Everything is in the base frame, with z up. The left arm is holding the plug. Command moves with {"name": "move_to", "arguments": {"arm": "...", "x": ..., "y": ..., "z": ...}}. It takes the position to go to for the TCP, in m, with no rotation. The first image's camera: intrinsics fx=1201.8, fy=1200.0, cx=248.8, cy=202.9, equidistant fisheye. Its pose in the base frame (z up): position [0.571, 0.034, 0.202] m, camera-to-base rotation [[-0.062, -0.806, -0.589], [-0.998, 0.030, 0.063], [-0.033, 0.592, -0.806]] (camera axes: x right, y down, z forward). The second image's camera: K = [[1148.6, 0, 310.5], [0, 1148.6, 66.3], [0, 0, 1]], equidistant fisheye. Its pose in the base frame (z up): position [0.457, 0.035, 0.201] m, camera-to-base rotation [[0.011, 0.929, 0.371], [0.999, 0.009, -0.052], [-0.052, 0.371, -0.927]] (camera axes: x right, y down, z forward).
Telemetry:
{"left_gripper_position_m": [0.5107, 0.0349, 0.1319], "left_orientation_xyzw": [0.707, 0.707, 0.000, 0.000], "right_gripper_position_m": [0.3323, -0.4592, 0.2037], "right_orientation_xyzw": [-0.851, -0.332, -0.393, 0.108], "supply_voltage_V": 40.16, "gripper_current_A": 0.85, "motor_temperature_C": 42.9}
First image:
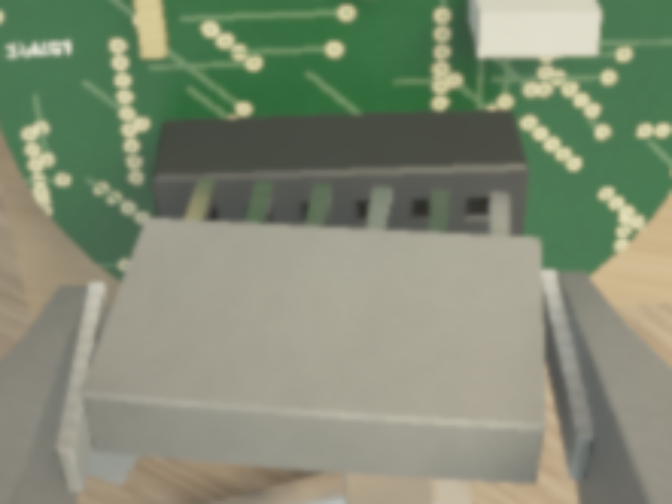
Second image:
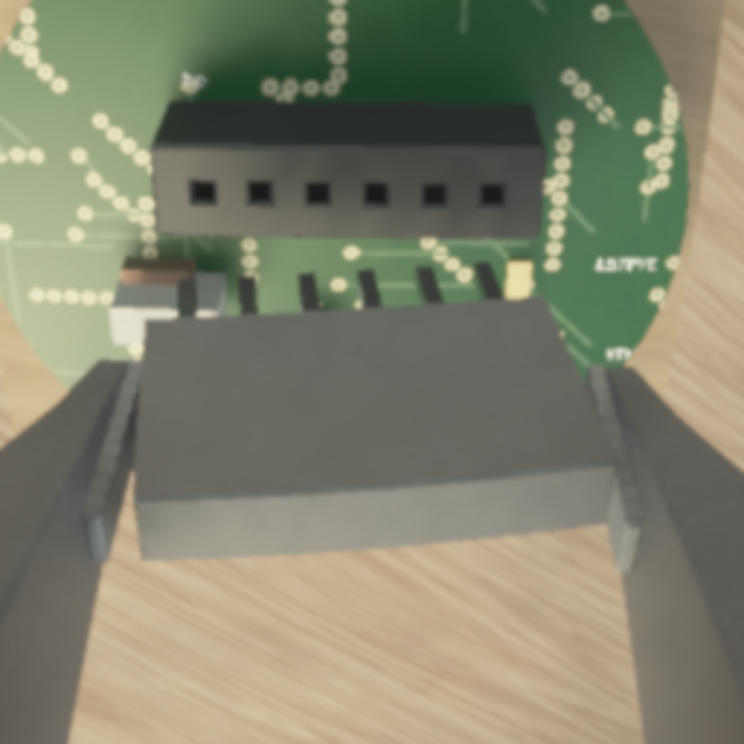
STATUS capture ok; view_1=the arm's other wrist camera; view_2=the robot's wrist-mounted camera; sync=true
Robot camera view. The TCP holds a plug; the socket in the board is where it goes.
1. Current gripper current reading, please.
0.85 A

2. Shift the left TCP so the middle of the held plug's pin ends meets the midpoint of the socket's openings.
{"name": "move_to", "arguments": {"arm": "left", "x": 0.5050, "y": 0.0358, "z": 0.1272}}

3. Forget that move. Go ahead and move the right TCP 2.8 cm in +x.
{"name": "move_to", "arguments": {"arm": "right", "x": 0.3603, "y": -0.4592, "z": 0.2037}}
